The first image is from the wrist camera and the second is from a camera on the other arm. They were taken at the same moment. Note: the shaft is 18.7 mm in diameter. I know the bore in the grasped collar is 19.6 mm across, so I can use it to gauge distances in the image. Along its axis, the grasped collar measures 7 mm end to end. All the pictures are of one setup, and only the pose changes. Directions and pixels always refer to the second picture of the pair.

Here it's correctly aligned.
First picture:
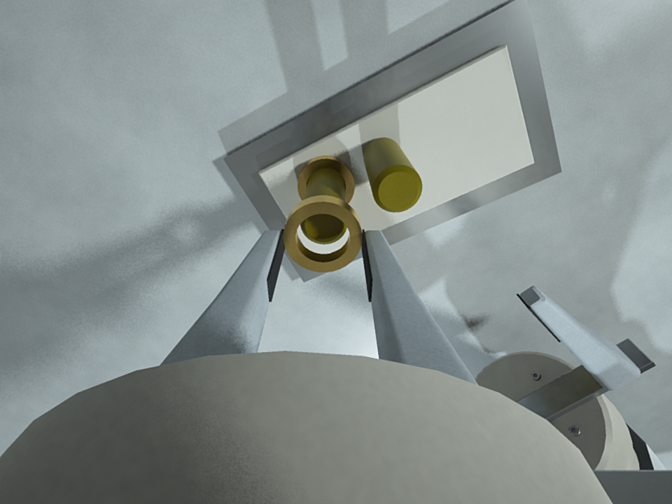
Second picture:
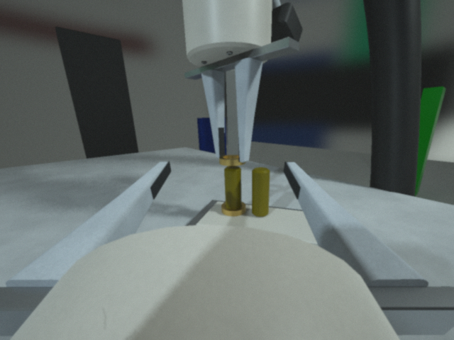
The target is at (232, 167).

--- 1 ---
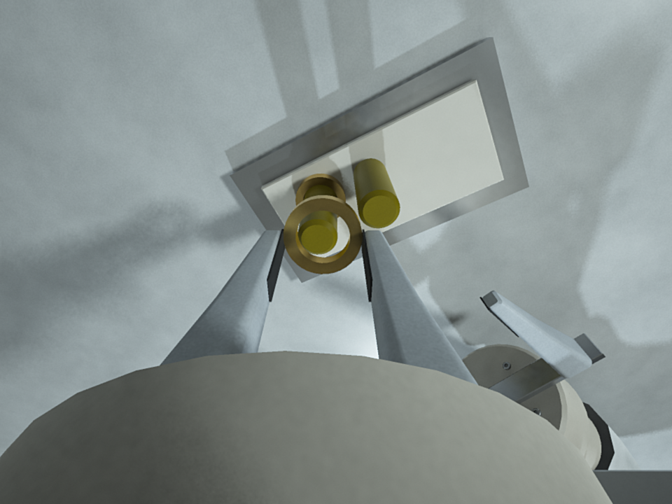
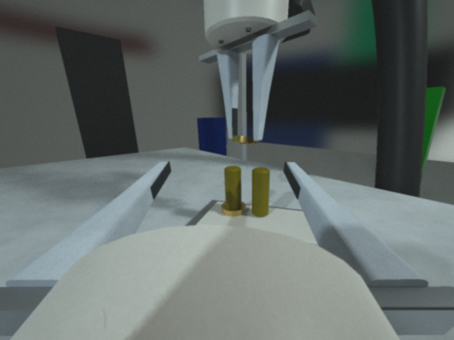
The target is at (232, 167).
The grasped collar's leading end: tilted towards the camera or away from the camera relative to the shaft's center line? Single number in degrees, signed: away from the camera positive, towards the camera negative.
-9

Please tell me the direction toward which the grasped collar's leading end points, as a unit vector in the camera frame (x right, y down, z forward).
[-0.11, 0.99, 0.12]
